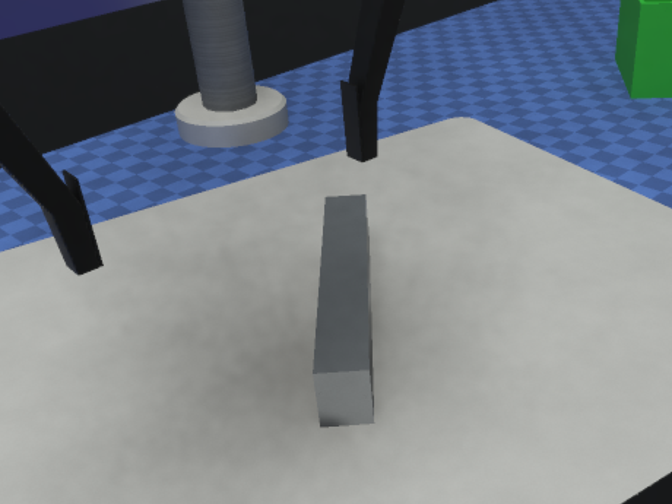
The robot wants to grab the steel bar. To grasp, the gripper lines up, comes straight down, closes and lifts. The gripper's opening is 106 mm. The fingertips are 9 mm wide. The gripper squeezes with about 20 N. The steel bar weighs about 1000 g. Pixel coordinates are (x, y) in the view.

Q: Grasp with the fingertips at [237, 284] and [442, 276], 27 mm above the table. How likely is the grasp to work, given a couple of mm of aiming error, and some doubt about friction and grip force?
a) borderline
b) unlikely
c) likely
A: a
